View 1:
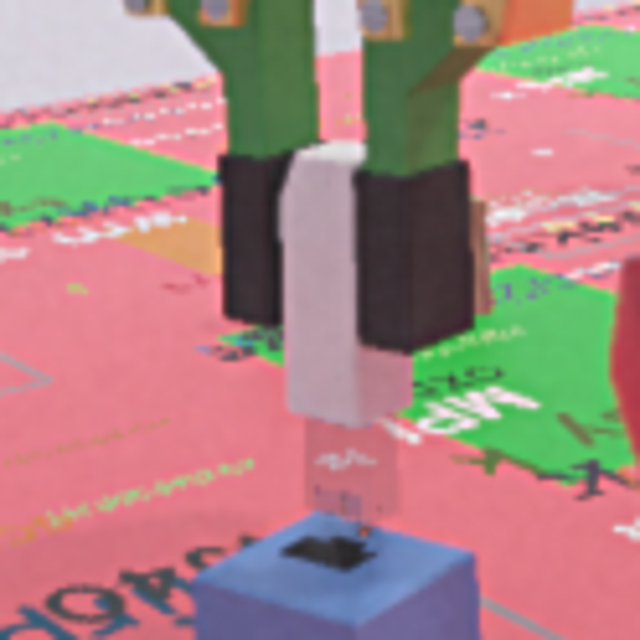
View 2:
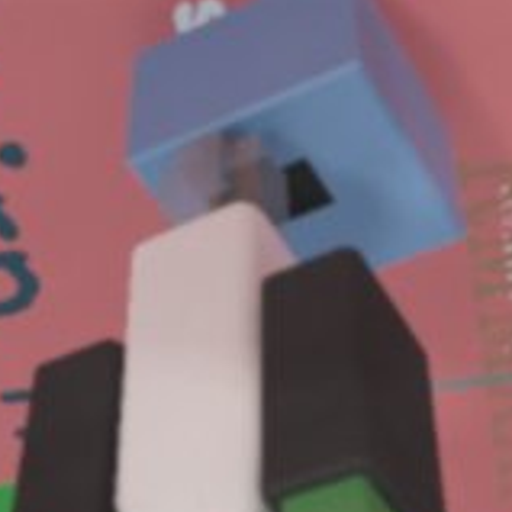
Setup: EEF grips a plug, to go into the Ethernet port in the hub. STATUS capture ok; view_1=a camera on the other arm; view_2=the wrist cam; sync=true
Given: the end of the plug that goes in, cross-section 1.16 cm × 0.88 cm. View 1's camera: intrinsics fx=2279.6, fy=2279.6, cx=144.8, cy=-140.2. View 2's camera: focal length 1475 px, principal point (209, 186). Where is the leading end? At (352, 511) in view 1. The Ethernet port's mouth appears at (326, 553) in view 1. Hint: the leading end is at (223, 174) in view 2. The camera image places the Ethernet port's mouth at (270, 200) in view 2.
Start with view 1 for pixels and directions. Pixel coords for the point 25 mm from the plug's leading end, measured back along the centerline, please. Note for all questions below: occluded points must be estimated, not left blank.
(348, 338)
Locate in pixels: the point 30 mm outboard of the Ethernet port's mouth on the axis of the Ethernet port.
(314, 341)
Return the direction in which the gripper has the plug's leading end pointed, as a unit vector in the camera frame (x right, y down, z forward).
[0.03, 1.00, 0.09]
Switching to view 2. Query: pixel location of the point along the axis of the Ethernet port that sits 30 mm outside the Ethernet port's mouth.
(276, 411)
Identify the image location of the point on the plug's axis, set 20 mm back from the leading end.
(223, 304)
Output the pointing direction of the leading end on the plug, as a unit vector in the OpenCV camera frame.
[0.00, -0.63, 0.78]
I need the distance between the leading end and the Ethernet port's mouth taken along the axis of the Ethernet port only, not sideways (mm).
3 mm
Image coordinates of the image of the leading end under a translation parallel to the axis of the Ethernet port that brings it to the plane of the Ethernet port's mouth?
(223, 155)
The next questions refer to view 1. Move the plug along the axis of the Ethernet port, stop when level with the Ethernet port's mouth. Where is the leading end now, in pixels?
(353, 532)
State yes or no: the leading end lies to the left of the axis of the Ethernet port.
no
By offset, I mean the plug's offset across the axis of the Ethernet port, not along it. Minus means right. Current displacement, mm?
-4 mm
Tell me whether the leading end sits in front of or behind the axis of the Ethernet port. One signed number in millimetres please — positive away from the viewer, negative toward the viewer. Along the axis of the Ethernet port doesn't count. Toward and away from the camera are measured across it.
7
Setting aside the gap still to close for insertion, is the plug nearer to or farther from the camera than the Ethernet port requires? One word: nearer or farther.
farther
